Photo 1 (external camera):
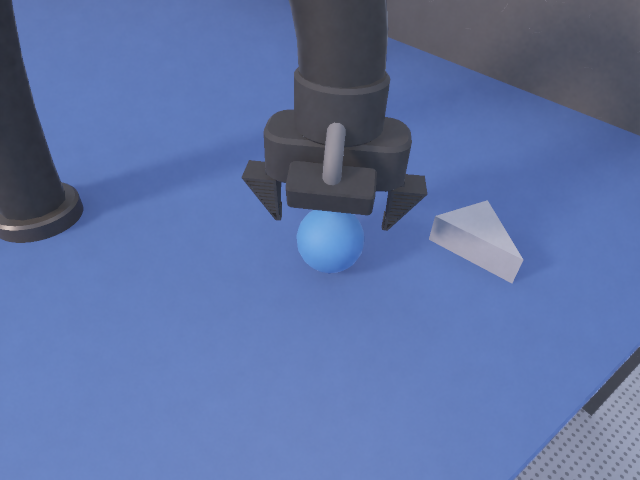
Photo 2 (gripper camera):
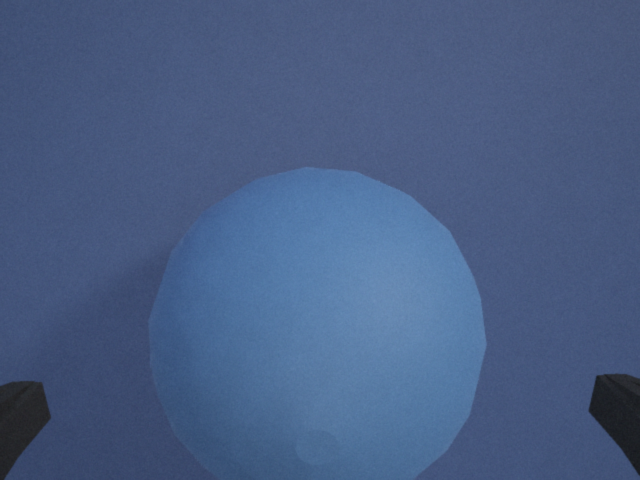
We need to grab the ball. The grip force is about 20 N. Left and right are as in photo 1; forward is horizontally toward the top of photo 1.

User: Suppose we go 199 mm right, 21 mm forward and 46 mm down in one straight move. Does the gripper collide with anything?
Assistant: Yes
